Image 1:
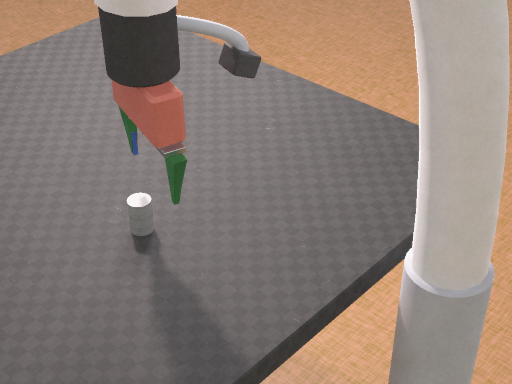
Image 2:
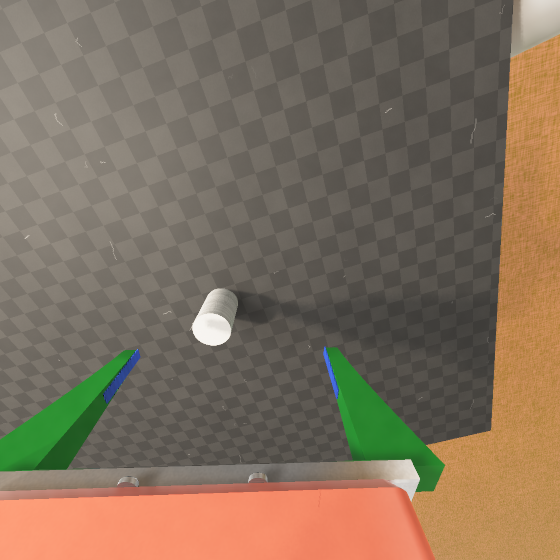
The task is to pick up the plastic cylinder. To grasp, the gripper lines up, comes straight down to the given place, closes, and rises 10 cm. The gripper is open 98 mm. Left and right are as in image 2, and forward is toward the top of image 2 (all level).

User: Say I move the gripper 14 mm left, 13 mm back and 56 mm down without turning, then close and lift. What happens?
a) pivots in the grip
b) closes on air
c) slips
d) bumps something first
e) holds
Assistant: e

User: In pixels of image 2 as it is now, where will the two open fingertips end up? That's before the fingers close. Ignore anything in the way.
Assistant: (160, 317) and (289, 316)

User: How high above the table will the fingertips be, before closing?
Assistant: 22 mm

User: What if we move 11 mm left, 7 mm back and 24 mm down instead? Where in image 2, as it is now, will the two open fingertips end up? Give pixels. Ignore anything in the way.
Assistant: (142, 336) and (298, 335)

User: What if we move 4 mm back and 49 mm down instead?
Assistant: (174, 312) and (310, 311)
